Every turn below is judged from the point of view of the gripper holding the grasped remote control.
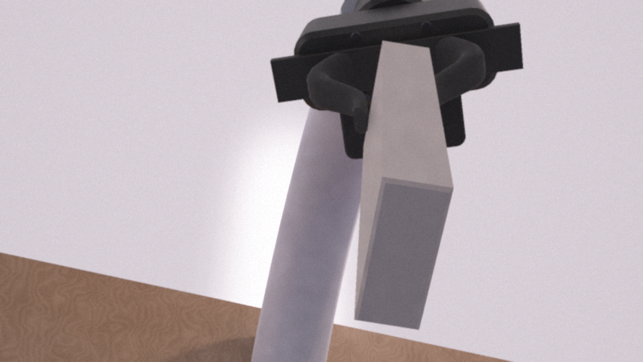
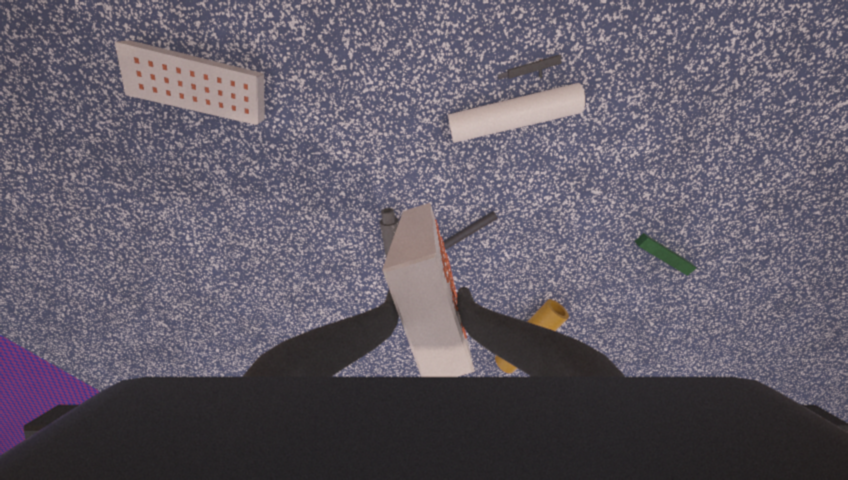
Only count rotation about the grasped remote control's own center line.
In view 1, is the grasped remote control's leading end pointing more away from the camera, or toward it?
Toward
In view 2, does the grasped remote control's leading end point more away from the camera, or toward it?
Away
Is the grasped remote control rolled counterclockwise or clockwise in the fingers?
Counterclockwise
